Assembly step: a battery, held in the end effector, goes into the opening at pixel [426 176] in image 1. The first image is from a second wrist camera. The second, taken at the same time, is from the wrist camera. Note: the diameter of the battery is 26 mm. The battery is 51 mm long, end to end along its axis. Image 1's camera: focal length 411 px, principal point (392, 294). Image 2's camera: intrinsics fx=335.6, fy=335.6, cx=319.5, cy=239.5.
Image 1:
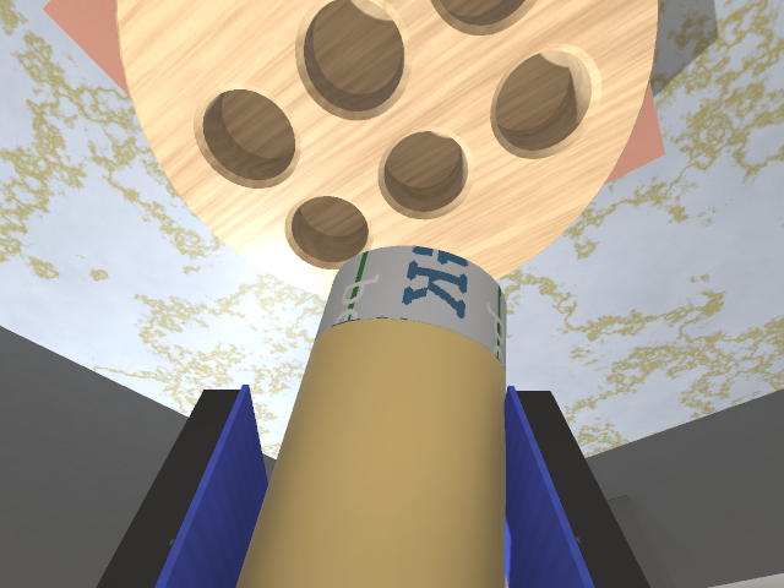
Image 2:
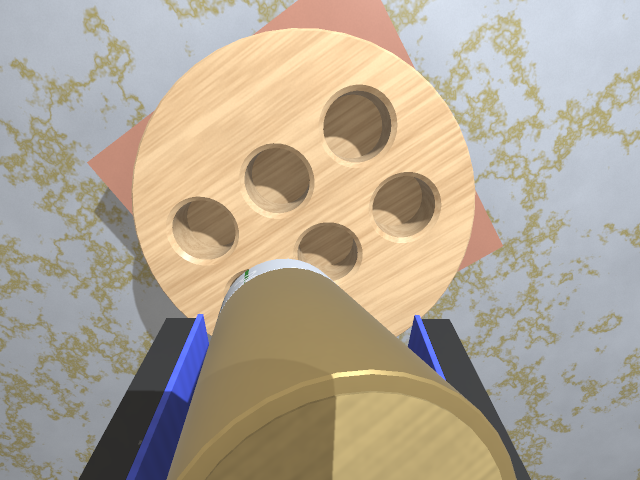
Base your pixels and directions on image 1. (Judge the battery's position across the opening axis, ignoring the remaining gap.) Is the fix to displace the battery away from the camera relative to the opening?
Yes
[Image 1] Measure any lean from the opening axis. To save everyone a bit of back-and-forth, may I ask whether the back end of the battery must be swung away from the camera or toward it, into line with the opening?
Toward
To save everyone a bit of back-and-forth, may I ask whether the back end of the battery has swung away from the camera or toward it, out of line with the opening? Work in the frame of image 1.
Away
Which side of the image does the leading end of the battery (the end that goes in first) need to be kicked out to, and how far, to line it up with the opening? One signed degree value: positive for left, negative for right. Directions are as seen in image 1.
13°
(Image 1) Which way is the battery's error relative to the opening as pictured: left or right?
Left
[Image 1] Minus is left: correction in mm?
5.6 mm
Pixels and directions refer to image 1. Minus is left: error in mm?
-5.6 mm
